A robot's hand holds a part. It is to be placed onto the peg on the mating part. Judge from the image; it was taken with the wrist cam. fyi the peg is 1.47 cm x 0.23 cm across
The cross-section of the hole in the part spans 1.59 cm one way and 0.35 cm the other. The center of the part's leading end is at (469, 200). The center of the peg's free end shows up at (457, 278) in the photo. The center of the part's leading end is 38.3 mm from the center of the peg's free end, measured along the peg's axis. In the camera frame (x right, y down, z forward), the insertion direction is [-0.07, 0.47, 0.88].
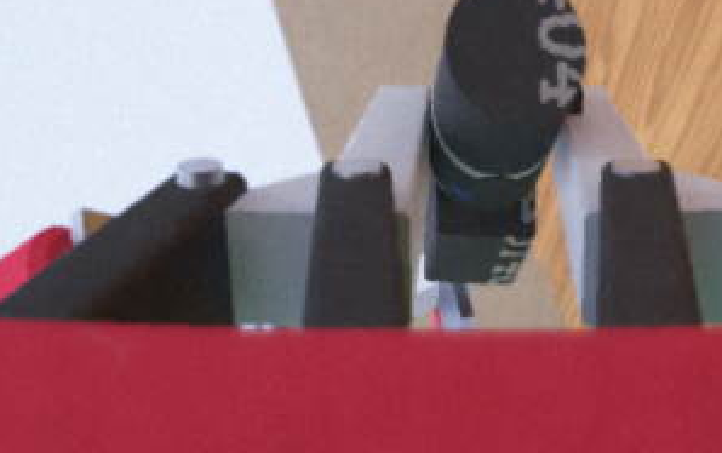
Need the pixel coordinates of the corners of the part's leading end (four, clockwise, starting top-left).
(426, 118), (512, 122), (514, 285), (423, 282)
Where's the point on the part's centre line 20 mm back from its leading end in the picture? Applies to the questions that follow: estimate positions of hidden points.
(486, 143)
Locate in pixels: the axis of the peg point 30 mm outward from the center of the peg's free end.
(464, 210)
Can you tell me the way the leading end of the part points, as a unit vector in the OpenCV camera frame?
[-0.13, 0.44, 0.89]
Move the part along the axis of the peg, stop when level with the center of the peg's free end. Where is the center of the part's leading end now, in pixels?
(459, 288)
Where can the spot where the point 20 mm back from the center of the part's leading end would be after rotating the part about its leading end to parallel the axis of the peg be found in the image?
(476, 138)
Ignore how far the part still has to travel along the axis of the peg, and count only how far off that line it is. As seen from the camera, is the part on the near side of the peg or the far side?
near
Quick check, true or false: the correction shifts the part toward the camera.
False
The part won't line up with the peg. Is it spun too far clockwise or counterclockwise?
It's spun 14° too far clockwise.
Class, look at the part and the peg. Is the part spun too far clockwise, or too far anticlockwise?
clockwise
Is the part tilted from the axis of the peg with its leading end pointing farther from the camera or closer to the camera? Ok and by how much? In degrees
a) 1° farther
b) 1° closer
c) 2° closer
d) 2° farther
d
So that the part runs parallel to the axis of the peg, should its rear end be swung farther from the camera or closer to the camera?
Farther
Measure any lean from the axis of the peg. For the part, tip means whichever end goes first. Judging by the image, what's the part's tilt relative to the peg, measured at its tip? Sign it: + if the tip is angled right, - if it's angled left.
-4°
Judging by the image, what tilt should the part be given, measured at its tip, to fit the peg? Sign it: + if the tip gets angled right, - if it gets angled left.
4°
